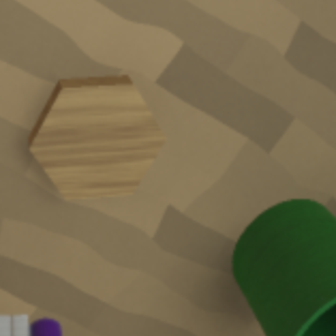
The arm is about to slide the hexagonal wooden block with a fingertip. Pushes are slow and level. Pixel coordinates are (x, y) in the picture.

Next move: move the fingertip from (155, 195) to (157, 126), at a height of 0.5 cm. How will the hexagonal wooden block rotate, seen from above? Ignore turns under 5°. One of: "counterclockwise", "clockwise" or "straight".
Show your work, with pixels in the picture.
In the picture, it goes mostly up.
The center of mass is at (96, 138).
The push's line passes right of the center of mass.
Pushing up, right of the center of mass, turns it counterclockwise.
Answer: counterclockwise
